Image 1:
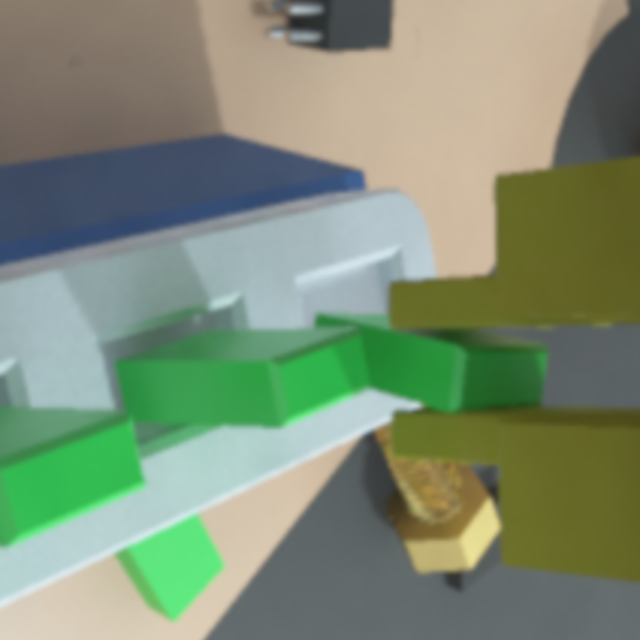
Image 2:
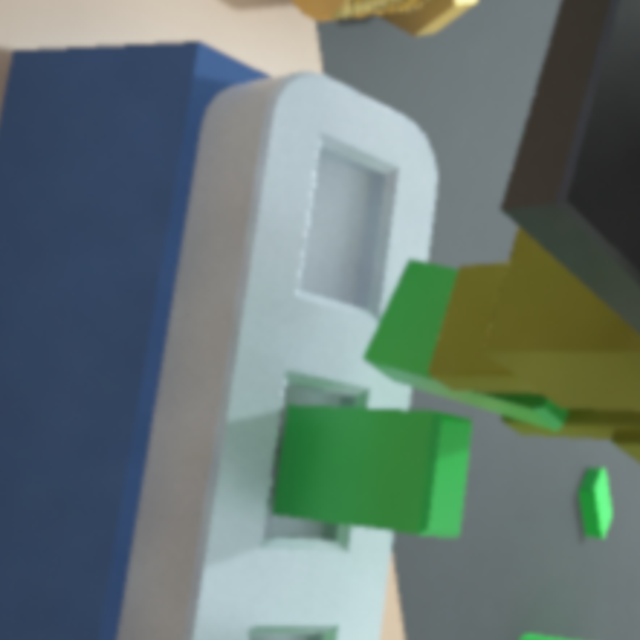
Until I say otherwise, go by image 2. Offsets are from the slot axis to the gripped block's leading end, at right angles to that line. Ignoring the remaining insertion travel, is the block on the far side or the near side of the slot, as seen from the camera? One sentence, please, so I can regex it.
It is on the near side.
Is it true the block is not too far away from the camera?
Yes
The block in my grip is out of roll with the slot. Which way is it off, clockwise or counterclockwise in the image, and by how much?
Clockwise, by 14°.
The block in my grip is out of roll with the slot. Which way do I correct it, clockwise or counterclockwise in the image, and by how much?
Counterclockwise, by 14°.
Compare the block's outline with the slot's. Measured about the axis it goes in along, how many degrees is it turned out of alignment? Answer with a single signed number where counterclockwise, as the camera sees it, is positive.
-14 degrees
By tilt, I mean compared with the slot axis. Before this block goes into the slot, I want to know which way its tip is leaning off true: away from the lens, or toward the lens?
Toward the lens
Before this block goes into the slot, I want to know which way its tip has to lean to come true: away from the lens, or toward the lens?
Away from the lens
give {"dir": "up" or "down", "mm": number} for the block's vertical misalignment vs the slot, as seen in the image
{"dir": "down", "mm": 13.4}
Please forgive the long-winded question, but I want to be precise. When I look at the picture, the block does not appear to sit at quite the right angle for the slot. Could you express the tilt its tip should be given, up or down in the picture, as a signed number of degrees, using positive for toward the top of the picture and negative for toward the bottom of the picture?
-13°
